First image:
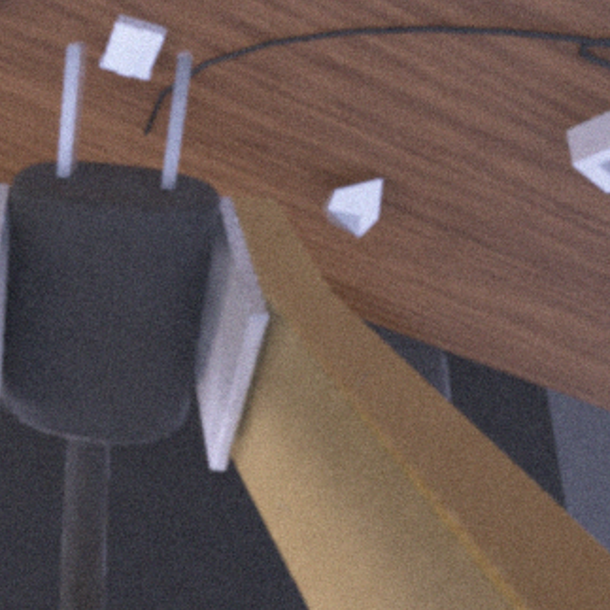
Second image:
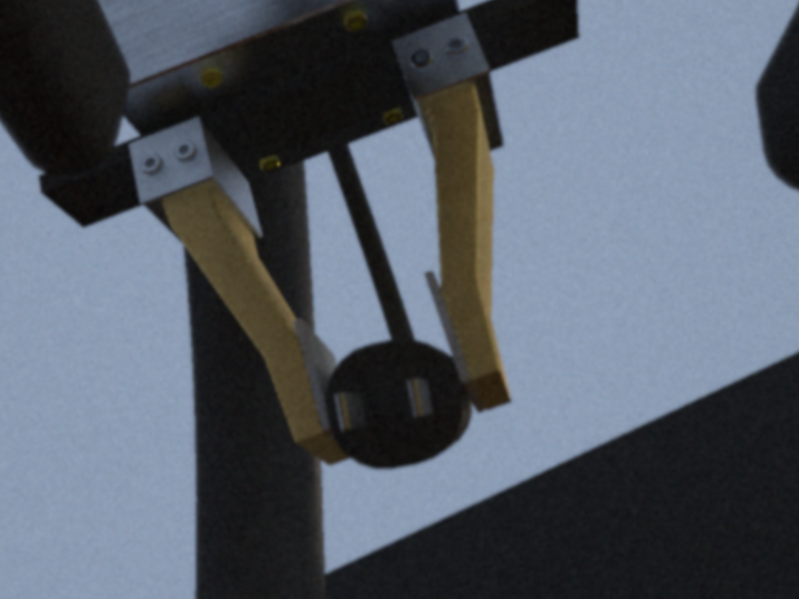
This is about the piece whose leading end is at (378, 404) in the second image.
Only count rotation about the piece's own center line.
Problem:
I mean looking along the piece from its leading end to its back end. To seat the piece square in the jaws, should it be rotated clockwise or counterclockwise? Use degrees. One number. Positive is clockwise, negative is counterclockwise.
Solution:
-8.4
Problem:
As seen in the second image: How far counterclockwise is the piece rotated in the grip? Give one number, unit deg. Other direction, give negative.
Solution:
-8.4
